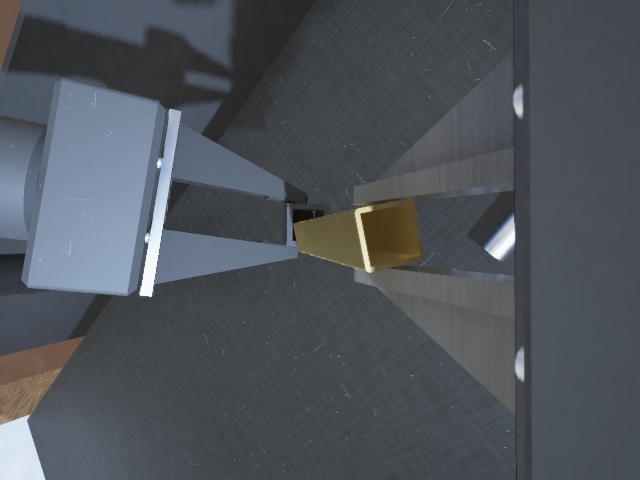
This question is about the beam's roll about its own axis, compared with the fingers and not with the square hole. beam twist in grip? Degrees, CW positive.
-11°
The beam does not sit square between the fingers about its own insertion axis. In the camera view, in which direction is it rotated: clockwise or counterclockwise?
Counterclockwise
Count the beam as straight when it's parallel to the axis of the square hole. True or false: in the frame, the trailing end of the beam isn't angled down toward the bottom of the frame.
True
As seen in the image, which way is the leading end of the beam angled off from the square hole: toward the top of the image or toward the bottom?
bottom
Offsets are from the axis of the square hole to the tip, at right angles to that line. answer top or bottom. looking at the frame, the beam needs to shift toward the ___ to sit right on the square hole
top
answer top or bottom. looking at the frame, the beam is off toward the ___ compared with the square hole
bottom
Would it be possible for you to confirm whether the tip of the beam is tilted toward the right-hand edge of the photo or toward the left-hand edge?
It is tilted toward the left-hand edge.
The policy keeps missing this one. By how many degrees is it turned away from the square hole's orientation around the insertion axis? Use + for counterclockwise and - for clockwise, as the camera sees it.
12°
